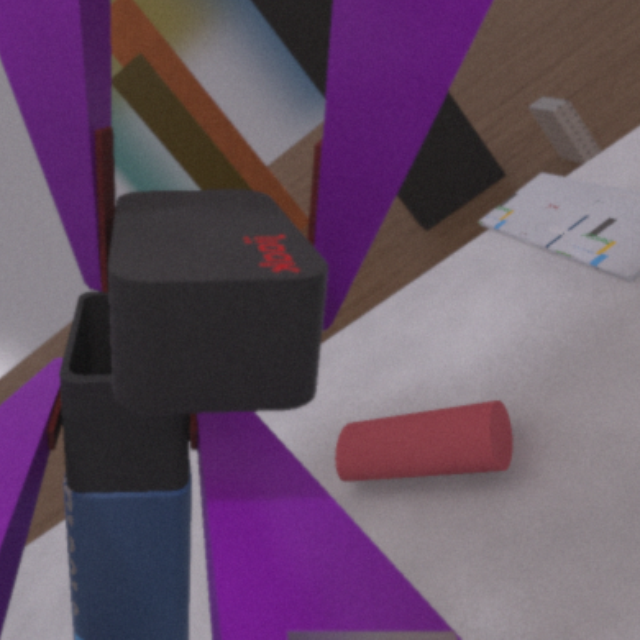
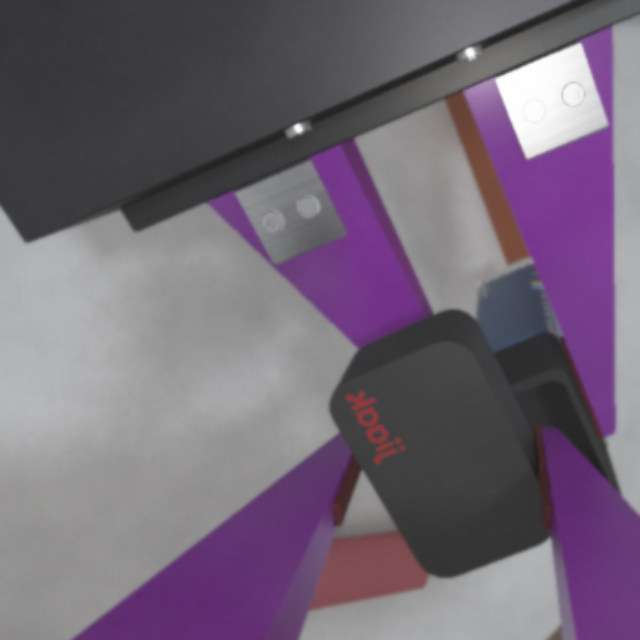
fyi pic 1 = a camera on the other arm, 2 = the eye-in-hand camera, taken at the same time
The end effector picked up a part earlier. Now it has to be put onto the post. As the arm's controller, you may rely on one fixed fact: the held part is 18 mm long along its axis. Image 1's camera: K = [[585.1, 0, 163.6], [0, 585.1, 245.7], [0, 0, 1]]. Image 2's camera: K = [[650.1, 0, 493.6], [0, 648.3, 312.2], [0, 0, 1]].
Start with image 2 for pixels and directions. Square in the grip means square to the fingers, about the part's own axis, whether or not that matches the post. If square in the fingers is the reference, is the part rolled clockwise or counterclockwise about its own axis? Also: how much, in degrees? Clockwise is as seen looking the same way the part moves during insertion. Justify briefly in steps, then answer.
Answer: Across its leading end, its midline runs from [392, 444] to [513, 394]
Square in the fingers, that would run from [385, 418] to [519, 420]
So it's rolled about 26° counterclockwise
So: 26° counterclockwise
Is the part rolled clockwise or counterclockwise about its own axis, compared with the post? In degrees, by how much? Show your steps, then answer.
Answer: Across its leading end, its midline runs from [392, 444] to [513, 394]
Matched to the post, that would run from [392, 444] to [514, 394]
So it's rolled about 0°
So: 0°
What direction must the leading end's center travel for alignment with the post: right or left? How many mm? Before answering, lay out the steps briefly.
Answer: Leading end at [452, 419], post at [548, 457]
Gap along the axis ≈ 10.4 mm
Pushed straight on, it lands at [455, 397]
Its miss has a component of 91.7 px left
Scale that way ≈ 4.48 px/mm
Offset = 91.7 / 4.48 = 20.5 mm
So: 20.5 mm right
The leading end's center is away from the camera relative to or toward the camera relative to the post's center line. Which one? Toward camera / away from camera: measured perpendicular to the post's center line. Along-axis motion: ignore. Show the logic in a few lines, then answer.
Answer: Image 2: leading end at [452, 419], post at [548, 457]
Image 1: leading end at [201, 332], post at [127, 329]
Let g be the gap along the axis, d the offset away from image 2's camera, and s the offset to the right in image 2
s ≈ -20.5 mm
In image 2 it looks -10.0 mm out along the axis: 0.52 g + 0.85 d + 0.11 s = -10.0
In image 1 it looks -0.9 mm out along the axis: 0.89 g + 0.41 d + 0.19 s = -0.9
Solving: g = 10.5 mm, d = -15.6 mm
So: Toward
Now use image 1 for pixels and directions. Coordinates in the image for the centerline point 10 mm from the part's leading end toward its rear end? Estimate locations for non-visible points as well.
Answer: [203, 275]
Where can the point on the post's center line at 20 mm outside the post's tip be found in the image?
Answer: [125, 235]
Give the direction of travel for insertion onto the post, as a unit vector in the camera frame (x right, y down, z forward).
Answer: [0.00, 0.95, 0.32]
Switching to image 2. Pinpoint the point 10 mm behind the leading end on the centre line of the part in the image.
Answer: [449, 444]
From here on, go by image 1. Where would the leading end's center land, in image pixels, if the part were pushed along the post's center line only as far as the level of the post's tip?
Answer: [200, 388]
